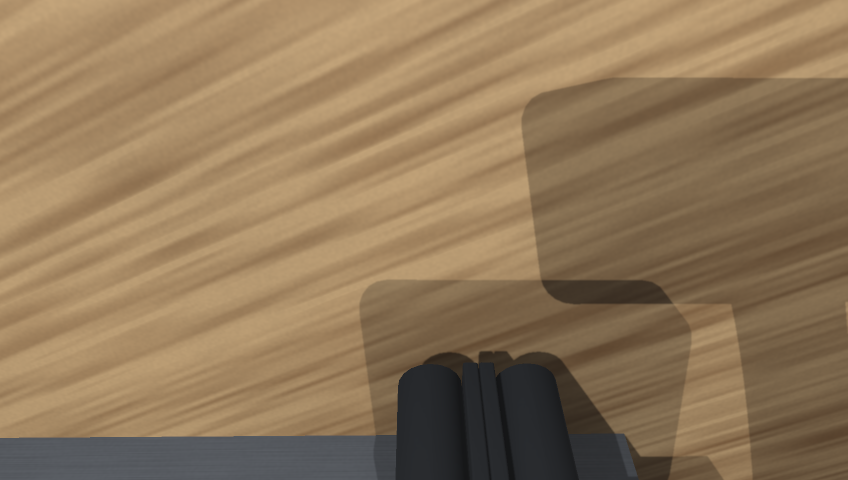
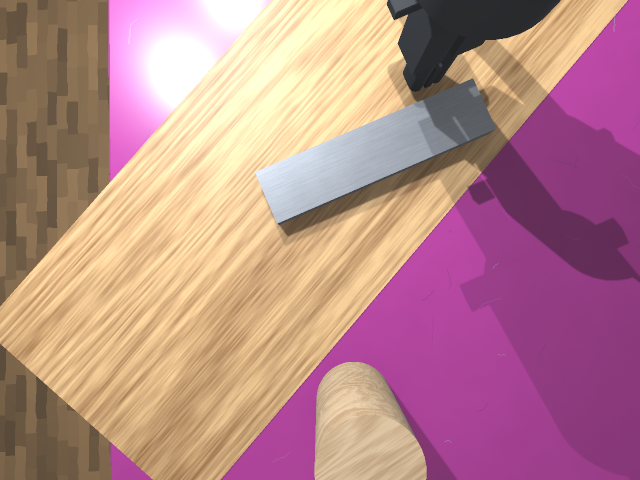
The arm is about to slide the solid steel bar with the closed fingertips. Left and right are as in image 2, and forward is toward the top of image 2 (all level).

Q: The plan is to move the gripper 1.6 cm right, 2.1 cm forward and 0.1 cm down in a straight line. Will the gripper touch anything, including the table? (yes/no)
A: no
